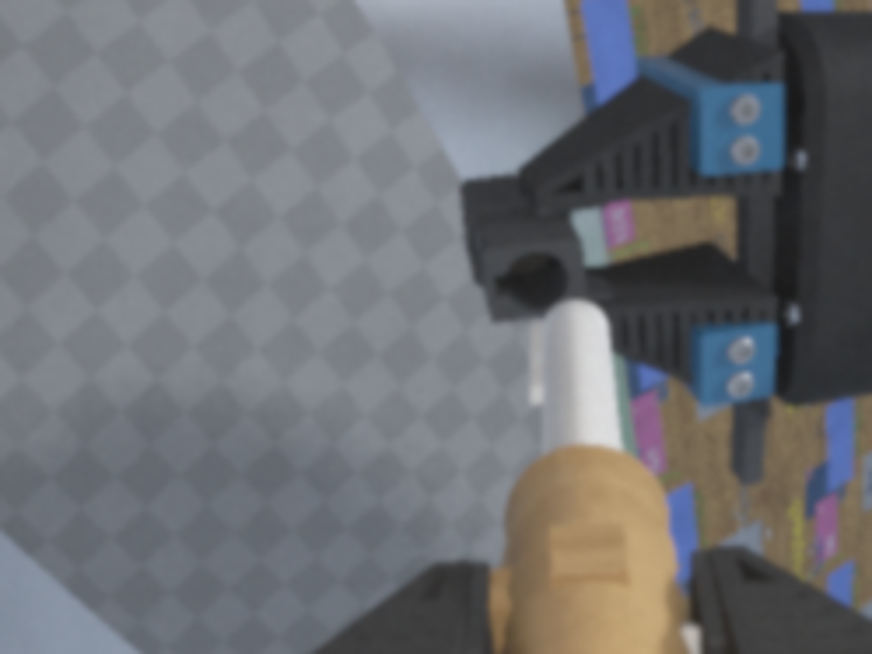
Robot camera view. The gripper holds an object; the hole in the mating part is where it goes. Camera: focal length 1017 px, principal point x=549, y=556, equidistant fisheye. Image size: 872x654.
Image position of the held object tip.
x=574, y=324

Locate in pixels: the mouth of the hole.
x=536, y=281

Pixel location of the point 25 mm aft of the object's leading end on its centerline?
x=579, y=399

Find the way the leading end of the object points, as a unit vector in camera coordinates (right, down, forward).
[-0.01, -0.62, 0.78]

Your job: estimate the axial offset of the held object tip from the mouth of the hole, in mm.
24.0

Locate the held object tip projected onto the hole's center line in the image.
x=556, y=334

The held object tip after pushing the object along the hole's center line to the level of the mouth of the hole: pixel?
x=552, y=272

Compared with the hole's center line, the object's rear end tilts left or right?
Left

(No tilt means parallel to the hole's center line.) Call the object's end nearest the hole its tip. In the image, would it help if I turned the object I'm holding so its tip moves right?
No
